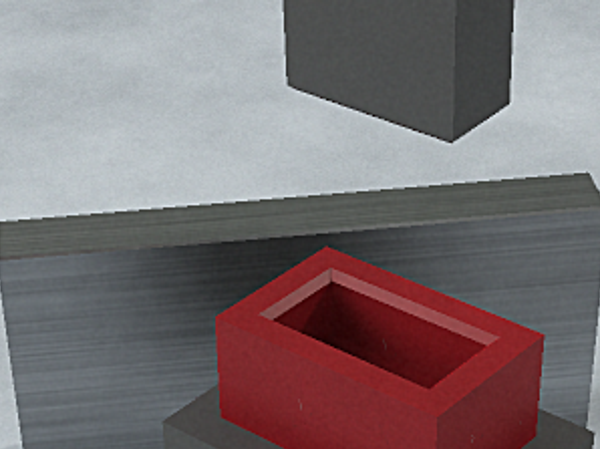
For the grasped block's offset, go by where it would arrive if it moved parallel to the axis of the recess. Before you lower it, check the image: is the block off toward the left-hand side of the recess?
No
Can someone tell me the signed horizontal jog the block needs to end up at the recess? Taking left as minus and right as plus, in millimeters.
-2 mm
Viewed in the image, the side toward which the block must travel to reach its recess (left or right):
Left
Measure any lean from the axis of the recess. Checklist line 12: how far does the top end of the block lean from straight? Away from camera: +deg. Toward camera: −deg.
-2°
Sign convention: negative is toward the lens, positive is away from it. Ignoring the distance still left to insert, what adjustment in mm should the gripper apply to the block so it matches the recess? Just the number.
5
